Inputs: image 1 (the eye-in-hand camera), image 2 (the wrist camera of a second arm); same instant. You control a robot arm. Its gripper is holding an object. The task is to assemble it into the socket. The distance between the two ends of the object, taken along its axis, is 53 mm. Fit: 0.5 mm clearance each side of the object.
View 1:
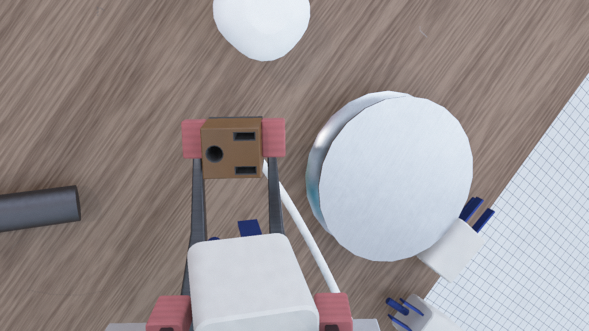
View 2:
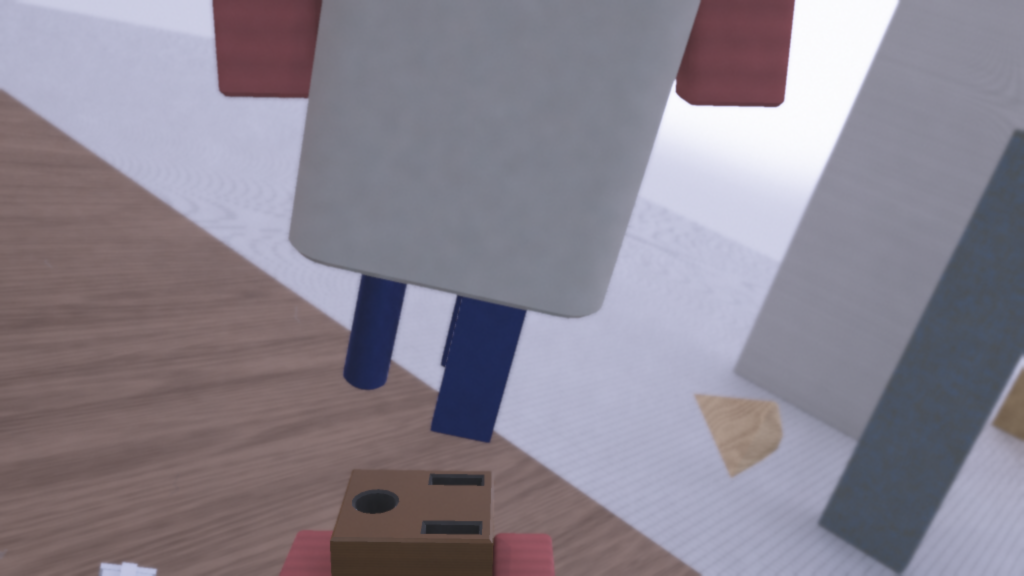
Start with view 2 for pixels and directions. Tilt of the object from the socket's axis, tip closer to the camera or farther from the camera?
farther
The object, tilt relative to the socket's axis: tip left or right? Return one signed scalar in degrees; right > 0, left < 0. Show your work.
Tip at (417, 391)
30 mm back along its center line: (477, 132)
If it were straight, that would be at (414, 113)
The difference has a component of 61.5 px right
At about 10.35 px/mm, that's 61.5 / 10.35 = 5.9 mm
Its back end leans asin(5.9 / 30) = 11° that way, so its tip points left
Final answer: -11
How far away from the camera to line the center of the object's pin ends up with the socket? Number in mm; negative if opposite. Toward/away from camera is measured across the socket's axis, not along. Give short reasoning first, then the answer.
View 2: tip at (417, 391), socket at (417, 501)
View 1: tip at (232, 240), socket at (230, 153)
Let g be the gap along the axis, d the offset away from view 2's camera, and s the offset to the right in view 2
s ≈ 0.1 mm
In view 2 it looks 11.7 mm out along the axis: 0.86 g + 0.51 d = 11.7
In view 1 it looks 25.6 mm out along the axis: 0.26 g - 0.83 d - 0.49 s = 25.6
Solving: g = 26.9 mm, d = -22.5 mm
Final answer: 22.5
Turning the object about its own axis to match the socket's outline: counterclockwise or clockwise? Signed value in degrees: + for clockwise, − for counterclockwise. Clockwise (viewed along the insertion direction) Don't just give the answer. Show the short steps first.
Across its tip, its midline runs from (343, 375) to (490, 406)
Matched to the socket, that would run from (343, 375) to (490, 406)
So it's rolled about 0°
Final answer: 0
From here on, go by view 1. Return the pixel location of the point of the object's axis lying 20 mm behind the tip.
(240, 275)
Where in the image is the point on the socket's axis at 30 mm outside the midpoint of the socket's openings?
(220, 177)
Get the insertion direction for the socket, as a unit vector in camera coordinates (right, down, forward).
[-0.01, -0.26, 0.96]
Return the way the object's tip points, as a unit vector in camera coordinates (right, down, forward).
[-0.22, -0.40, 0.89]
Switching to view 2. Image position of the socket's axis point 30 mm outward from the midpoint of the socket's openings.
(415, 298)
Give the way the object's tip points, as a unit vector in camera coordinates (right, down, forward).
[-0.23, 0.87, 0.44]
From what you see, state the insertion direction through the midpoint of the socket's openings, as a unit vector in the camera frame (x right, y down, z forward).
[-0.02, 0.95, 0.31]
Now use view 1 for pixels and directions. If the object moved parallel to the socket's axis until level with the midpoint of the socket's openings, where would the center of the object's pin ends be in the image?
(239, 211)
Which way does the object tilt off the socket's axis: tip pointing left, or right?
left
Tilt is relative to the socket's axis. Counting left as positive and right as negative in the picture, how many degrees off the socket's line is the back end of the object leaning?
-15°
